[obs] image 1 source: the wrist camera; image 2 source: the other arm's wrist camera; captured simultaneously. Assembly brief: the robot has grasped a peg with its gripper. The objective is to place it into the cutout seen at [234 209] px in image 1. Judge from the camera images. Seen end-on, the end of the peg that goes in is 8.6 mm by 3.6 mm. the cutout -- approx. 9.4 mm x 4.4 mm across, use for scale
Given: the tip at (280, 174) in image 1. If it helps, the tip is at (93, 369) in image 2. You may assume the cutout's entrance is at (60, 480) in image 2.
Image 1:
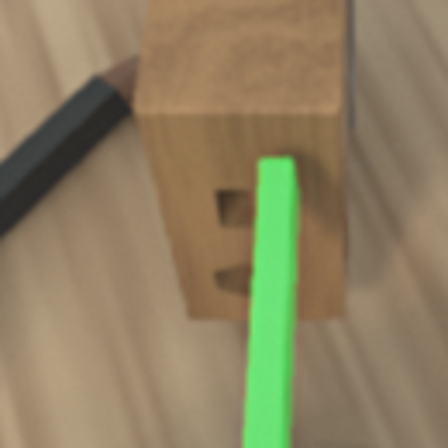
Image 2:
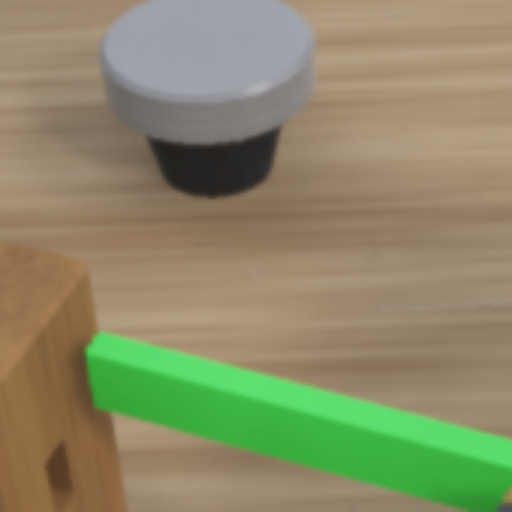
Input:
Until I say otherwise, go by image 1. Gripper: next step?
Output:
Twist the peg 2 deg clockwise, as seen from its back end. Move the peg 5.1 mm left and 12.7 mm farther from the camera. Then push it straight in.
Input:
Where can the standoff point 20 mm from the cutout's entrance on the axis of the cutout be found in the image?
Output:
(223, 361)
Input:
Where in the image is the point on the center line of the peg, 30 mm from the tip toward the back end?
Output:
(268, 432)
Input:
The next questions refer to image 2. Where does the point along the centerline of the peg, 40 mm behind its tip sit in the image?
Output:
(445, 464)
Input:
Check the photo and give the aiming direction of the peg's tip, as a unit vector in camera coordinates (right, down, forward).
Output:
[-0.93, -0.25, 0.26]
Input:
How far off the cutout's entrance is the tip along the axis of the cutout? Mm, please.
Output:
2.6 mm
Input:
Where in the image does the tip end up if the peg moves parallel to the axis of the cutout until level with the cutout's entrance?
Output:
(71, 363)
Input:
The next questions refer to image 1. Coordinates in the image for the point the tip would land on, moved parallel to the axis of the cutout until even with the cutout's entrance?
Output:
(281, 155)
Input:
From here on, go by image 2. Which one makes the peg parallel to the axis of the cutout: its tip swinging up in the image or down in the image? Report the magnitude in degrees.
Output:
down, 1 deg
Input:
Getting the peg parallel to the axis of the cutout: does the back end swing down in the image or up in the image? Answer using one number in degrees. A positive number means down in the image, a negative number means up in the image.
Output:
-1
